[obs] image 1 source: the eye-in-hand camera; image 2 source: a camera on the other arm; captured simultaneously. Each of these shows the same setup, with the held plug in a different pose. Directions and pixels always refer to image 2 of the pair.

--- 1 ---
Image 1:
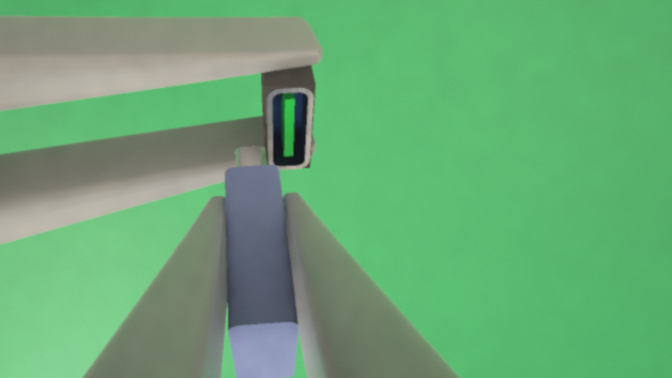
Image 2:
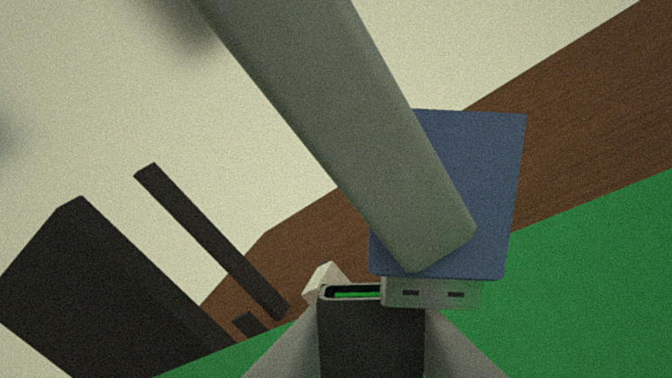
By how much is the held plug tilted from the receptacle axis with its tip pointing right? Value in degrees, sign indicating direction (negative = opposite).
-4
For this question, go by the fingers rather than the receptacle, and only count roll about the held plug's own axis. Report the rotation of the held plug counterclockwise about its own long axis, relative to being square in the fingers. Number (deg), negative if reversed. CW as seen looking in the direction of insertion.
0
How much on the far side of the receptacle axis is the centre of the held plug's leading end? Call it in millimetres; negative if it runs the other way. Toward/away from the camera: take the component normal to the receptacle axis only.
-7.6
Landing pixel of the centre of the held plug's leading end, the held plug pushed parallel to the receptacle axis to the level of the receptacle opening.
(429, 306)
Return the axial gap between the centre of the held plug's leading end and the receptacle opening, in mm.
0.9

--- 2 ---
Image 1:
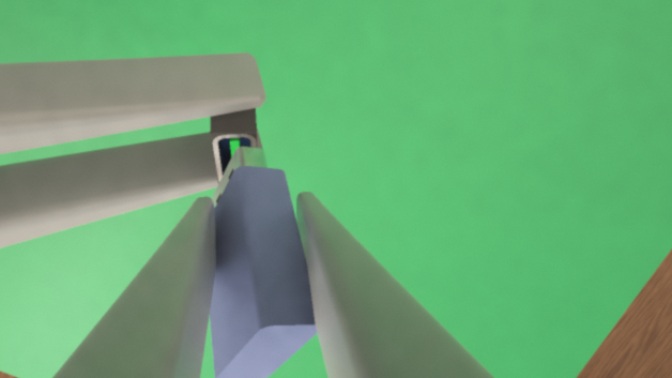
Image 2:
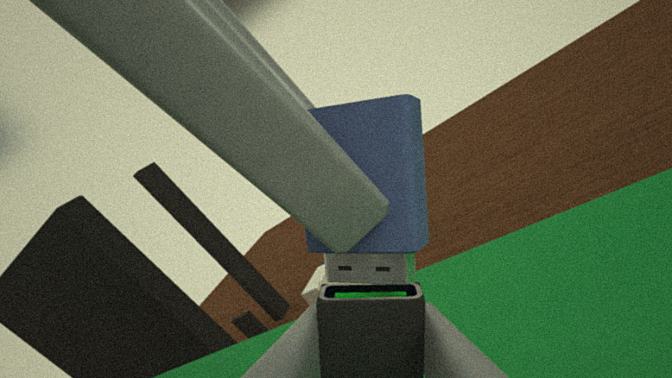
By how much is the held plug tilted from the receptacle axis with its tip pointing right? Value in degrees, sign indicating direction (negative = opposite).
4
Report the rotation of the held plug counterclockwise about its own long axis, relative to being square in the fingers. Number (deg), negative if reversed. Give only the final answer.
-22
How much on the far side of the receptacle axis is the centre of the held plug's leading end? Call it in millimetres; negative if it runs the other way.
0.0
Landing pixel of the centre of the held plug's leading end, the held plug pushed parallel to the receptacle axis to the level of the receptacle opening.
(370, 290)
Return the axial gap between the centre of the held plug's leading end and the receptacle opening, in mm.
2.9
